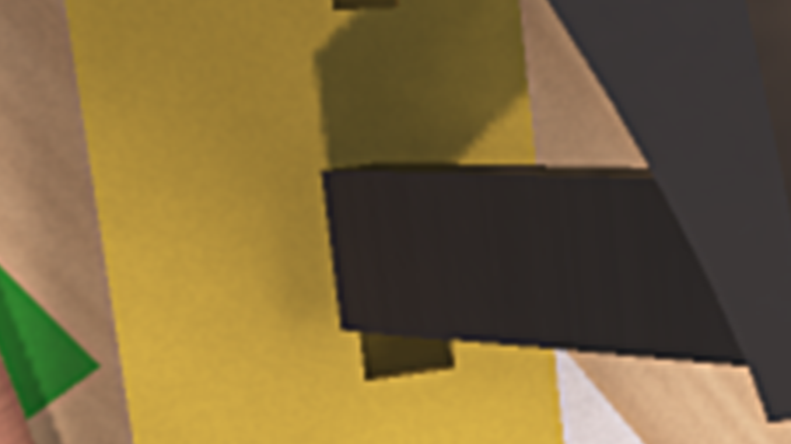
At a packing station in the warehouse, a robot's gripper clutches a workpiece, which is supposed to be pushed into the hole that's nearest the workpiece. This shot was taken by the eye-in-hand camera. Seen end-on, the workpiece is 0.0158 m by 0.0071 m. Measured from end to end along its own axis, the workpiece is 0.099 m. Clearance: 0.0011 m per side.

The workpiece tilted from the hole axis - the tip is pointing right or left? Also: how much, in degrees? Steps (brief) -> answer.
Tip at x=361, y=245
30 mm back along its center line: x=583, y=257
If it were straight, that would be at x=404, y=298
The difference has a component of 191.4 px right
At about 11.89 px/mm, that's 191.4 / 11.89 = 16.1 mm
Its rear end leans asin(16.1 / 30) = 32° that way, so its tip points left
Answer: Left, 32 deg

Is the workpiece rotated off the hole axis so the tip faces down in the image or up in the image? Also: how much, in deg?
Down, 3 deg

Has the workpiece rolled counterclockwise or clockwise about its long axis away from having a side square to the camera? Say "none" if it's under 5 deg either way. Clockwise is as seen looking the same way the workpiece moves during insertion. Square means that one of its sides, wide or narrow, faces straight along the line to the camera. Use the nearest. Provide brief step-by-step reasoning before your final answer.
Across its tip, its midline runs from x=351, y=166 to x=370, y=323
Square to the camera, that would run from x=365, y=165 to x=357, y=325
So it's rolled about 12° counterclockwise
Answer: Counterclockwise

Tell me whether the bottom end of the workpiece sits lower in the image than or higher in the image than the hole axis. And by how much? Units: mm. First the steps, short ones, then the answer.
Tip at x=361, y=245, hole at x=401, y=294
Gap along the axis ≈ 13.8 mm
Pushed straight in, it lands at x=345, y=226
Its miss has a component of 72.3 px up in the image
Scale that way ≈ 9.24 px/mm
Offset = 72.3 / 9.24 = 7.8 mm
Answer: Higher, 7.8 mm
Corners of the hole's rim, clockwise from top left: x=344, y=216, x=437, y=207, x=455, y=368, x=365, y=381
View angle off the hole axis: 12 deg
